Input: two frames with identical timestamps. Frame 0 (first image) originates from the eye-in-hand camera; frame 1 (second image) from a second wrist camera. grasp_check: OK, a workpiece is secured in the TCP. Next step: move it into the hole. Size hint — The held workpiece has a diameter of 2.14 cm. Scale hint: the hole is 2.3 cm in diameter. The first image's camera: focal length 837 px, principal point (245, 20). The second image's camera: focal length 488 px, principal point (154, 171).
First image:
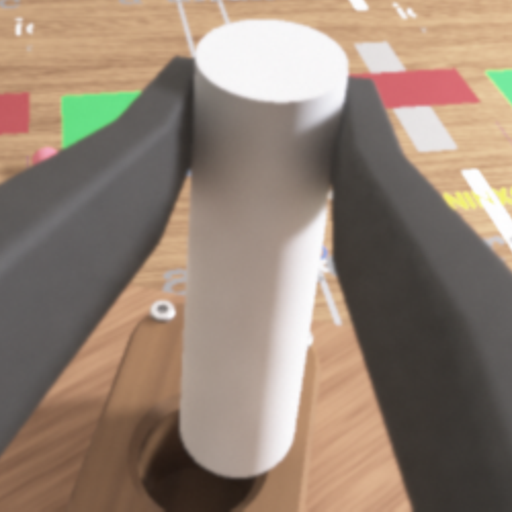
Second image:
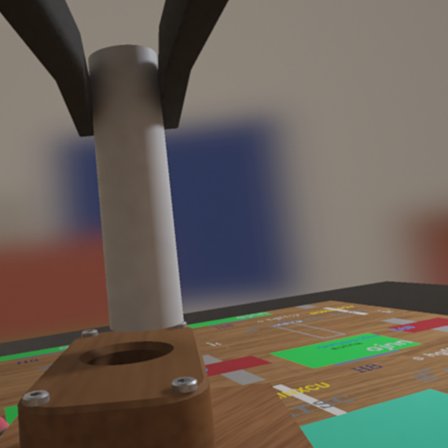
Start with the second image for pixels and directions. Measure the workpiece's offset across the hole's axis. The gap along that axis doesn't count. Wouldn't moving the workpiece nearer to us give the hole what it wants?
Yes

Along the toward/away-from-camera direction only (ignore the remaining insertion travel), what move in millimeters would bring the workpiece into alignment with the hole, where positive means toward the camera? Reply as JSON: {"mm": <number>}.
{"mm": 2.6}
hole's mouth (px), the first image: (199, 453)
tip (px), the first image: (236, 422)
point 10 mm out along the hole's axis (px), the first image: (201, 419)
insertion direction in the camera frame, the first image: [-0.07, 0.87, 0.49]
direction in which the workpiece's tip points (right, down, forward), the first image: [-0.07, 0.87, 0.49]
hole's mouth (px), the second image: (126, 352)
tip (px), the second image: (146, 323)
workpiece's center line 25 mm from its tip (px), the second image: (138, 237)
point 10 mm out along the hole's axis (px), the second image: (123, 316)
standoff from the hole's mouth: 6.7 mm
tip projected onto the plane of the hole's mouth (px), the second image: (149, 347)
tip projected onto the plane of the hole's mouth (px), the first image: (234, 444)
